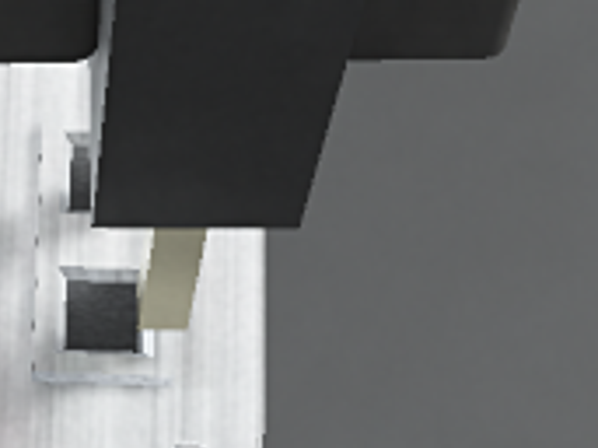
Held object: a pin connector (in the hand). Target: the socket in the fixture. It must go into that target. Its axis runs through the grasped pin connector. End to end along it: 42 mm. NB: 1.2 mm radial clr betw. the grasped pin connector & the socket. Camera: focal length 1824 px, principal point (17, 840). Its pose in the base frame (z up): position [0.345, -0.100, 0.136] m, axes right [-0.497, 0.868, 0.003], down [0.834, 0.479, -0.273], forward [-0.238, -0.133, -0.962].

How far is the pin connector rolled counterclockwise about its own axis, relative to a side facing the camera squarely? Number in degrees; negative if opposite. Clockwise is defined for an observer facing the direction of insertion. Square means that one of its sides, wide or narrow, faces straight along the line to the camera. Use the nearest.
9.7
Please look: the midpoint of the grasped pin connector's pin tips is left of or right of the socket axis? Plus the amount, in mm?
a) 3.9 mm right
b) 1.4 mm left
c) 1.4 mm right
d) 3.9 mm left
a
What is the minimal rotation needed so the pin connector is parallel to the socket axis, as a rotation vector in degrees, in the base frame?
[1, 1, 0]
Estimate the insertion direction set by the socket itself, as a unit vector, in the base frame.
[0.00, 0.00, -1.00]
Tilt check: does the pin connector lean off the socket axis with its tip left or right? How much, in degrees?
1.1 deg left
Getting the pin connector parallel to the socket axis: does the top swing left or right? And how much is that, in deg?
1.1 deg left
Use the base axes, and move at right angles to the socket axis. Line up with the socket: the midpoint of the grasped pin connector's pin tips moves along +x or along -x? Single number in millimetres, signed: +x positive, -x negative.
0.6
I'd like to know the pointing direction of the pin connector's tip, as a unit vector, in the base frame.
[0.01, -0.02, -1.00]
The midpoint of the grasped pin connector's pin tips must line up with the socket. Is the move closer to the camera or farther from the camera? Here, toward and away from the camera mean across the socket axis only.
farther
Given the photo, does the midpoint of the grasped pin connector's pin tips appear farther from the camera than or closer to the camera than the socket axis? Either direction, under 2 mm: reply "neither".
neither
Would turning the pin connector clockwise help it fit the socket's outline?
Yes.
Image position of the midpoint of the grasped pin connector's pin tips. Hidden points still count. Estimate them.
(159, 237)
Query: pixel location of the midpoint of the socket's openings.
(107, 241)
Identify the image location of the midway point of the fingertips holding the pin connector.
(208, 5)
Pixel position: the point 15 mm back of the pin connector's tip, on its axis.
(181, 104)
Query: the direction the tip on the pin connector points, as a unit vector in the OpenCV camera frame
[-0.02, 0.27, 0.96]
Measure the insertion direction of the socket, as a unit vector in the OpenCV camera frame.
[0.00, 0.27, 0.96]
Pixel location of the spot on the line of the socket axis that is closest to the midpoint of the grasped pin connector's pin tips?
(109, 220)
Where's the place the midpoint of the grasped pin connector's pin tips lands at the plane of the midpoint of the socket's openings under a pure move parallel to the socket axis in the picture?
(156, 258)
